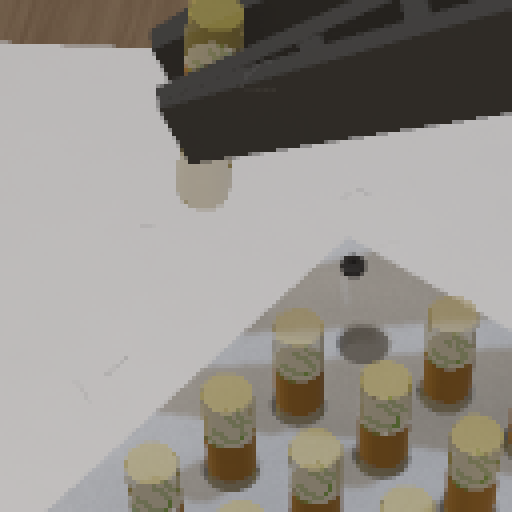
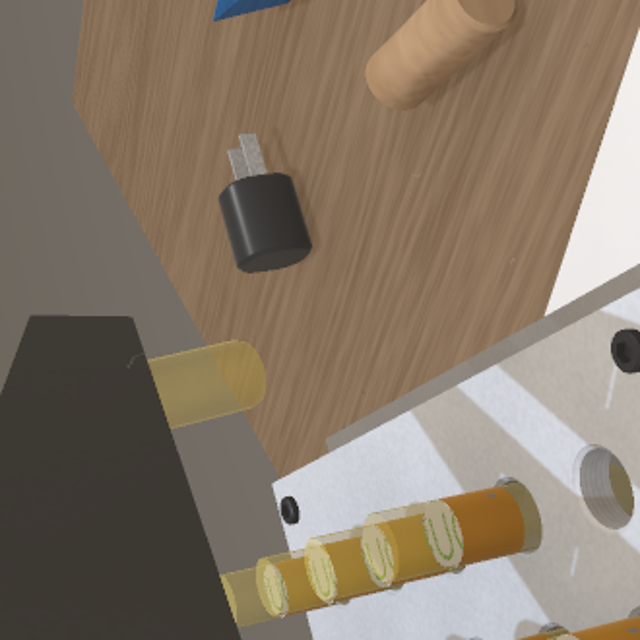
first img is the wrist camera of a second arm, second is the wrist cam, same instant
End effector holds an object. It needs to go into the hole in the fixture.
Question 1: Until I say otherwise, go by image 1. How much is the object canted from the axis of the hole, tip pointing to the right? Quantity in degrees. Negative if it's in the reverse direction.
-7
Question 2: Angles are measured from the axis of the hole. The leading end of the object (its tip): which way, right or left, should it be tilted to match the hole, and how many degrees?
Right, 7°
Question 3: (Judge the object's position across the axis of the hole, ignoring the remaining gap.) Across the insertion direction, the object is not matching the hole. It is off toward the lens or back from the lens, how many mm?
Back from the lens, 4 mm.
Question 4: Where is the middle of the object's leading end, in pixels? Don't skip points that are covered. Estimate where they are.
(202, 194)
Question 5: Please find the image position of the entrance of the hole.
(364, 342)
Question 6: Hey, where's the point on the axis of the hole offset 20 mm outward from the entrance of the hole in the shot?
(366, 257)
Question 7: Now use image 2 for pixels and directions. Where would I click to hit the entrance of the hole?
(602, 489)
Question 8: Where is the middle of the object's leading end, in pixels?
(248, 372)
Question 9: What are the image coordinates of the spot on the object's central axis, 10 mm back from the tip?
(173, 391)
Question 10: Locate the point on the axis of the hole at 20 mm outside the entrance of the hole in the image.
(443, 524)
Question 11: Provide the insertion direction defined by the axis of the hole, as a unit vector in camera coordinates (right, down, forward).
[0.94, -0.13, 0.31]
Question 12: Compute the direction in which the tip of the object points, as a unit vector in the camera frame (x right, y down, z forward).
[0.89, -0.18, 0.41]
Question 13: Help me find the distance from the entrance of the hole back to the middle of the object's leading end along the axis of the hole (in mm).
31 mm
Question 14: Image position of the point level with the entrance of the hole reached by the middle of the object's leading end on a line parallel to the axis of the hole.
(475, 334)
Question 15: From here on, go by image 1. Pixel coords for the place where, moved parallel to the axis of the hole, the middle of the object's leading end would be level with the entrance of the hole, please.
(213, 329)
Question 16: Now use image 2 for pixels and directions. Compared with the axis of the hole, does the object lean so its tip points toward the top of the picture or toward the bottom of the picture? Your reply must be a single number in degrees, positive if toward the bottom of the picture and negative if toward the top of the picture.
-4
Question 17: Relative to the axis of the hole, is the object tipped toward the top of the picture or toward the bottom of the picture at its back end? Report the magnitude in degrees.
Down, 4 degrees
